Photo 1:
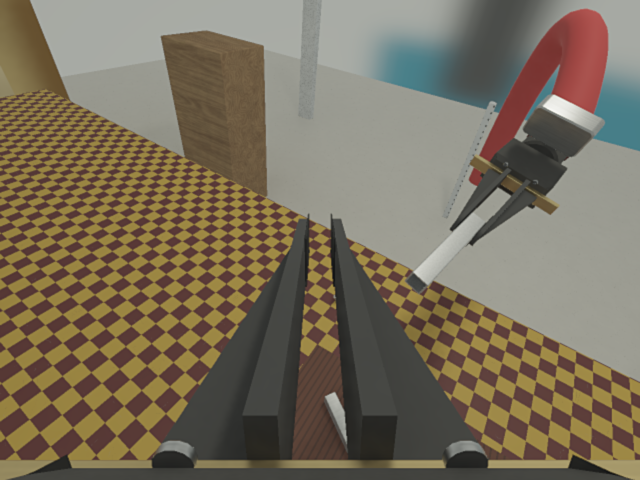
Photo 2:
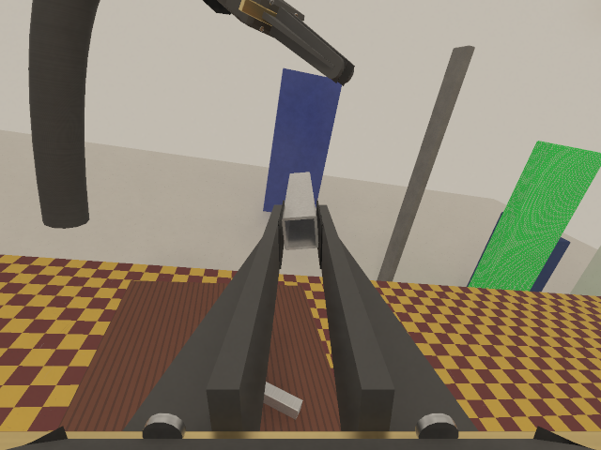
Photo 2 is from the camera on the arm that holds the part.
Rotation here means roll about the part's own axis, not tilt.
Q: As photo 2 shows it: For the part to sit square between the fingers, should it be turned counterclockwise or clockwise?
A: Clockwise
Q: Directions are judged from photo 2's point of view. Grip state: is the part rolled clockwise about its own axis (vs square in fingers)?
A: No
